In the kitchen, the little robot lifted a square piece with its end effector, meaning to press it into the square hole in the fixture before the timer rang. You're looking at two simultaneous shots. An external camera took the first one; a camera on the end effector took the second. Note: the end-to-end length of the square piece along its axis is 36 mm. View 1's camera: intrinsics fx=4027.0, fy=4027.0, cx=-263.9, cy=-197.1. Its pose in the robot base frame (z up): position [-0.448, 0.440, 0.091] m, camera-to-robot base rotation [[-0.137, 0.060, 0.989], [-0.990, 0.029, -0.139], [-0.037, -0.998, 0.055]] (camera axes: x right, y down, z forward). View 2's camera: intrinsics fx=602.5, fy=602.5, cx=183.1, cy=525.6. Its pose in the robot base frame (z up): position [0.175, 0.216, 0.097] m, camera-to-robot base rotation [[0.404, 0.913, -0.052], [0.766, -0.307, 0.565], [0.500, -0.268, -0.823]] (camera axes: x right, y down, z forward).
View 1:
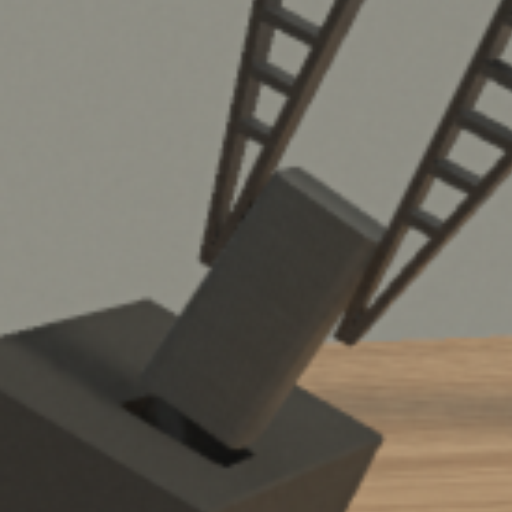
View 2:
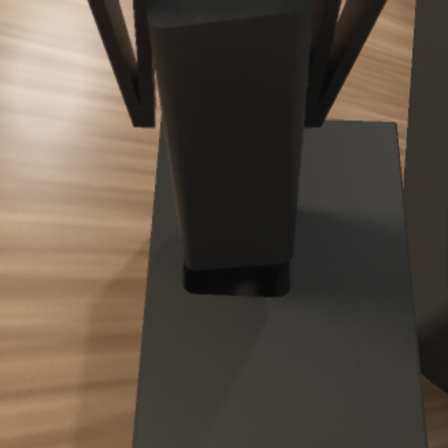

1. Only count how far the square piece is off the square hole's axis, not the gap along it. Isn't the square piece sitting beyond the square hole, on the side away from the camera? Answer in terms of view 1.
No

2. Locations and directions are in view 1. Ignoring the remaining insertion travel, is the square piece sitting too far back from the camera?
No.

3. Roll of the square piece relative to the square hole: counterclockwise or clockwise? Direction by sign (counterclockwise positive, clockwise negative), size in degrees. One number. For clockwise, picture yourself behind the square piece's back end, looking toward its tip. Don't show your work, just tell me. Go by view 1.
3

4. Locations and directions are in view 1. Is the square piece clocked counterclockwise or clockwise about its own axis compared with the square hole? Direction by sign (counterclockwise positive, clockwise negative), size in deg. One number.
3

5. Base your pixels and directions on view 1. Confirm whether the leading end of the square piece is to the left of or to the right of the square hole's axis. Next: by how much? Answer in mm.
left, 0.1 mm

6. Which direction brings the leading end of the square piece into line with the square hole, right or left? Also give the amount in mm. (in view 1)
right, 0.1 mm

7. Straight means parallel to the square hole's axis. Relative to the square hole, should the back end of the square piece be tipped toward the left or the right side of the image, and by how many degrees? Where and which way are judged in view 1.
Toward the left side, 7 degrees

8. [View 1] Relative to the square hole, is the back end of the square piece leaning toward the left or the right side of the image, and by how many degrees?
Toward the right side, 7 degrees

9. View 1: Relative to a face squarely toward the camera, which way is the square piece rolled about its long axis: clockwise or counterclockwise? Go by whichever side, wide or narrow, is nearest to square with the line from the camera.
clockwise

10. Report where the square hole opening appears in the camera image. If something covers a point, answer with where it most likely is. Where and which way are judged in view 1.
(187, 430)

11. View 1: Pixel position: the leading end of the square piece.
(198, 408)

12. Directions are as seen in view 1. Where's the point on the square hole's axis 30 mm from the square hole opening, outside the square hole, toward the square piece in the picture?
(279, 250)

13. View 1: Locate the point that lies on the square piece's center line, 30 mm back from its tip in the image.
(312, 239)

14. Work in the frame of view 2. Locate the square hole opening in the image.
(236, 252)

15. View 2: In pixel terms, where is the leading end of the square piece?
(237, 223)

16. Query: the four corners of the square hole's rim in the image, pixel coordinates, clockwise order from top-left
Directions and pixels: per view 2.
(186, 210), (289, 214), (290, 298), (181, 293)

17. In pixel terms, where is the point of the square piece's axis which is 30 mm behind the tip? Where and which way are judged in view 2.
(230, 26)

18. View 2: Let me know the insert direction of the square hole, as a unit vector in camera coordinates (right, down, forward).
[0.00, 0.34, 0.94]

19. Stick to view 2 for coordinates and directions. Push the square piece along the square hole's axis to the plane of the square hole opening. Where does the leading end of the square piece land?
(235, 243)

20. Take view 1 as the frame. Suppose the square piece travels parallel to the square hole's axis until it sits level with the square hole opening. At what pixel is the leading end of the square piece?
(185, 432)

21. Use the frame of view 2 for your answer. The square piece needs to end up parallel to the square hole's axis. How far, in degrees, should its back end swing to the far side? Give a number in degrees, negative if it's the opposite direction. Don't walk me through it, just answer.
3

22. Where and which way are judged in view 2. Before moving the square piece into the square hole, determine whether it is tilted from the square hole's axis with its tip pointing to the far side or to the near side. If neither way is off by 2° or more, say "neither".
far side
